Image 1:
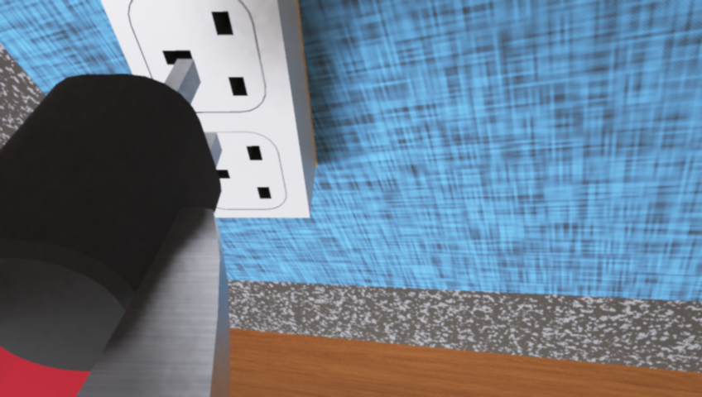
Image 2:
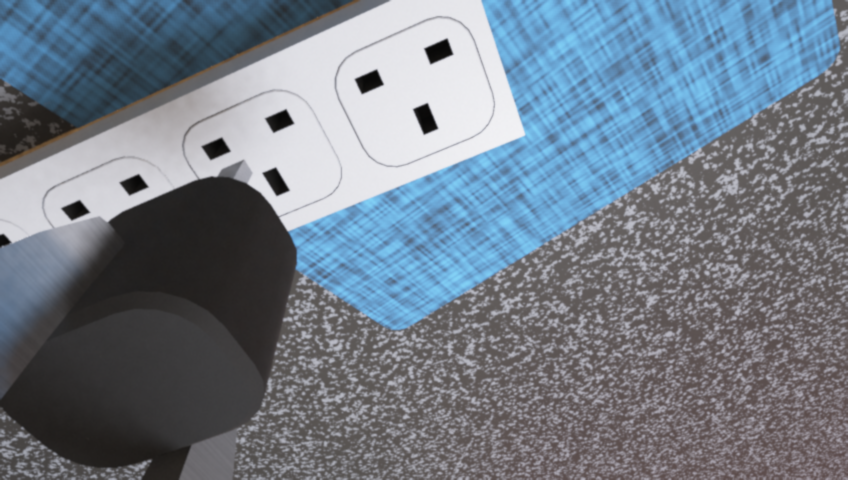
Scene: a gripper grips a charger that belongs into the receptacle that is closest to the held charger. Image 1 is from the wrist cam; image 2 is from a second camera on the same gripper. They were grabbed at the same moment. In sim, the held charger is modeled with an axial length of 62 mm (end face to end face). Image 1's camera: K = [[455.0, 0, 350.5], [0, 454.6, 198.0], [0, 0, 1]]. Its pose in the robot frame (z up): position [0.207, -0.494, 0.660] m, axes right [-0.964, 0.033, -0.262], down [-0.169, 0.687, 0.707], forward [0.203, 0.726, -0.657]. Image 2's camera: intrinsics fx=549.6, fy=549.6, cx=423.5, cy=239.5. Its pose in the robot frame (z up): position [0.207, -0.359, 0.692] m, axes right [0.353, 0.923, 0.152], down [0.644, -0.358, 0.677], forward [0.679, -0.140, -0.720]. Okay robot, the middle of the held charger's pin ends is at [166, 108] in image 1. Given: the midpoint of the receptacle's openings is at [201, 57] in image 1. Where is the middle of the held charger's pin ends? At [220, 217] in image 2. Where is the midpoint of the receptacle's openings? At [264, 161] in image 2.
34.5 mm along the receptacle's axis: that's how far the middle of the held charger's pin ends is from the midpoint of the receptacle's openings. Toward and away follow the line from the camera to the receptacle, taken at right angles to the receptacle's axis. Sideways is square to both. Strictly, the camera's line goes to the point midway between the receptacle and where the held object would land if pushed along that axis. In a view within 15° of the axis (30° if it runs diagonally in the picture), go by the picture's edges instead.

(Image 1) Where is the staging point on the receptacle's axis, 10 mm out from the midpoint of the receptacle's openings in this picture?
[193, 74]
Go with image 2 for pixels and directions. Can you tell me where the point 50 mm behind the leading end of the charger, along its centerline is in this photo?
[150, 347]
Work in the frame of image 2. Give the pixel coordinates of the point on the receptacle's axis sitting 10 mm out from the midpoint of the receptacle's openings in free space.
[257, 174]
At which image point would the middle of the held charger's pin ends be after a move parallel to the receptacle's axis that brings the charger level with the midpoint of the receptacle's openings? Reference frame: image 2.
[248, 165]
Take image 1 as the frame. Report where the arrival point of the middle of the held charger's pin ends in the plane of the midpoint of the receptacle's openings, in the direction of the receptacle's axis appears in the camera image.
[200, 42]
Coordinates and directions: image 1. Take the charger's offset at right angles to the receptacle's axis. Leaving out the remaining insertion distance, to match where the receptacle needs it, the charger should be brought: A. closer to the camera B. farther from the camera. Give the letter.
B
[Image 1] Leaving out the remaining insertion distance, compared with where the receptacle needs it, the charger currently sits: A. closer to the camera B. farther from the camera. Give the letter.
A
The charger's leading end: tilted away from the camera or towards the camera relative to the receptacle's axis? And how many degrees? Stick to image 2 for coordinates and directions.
0 deg
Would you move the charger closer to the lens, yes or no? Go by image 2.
Yes
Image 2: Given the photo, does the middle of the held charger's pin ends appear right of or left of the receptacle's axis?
left
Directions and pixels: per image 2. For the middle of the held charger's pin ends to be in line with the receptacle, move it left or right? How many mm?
right, 4 mm
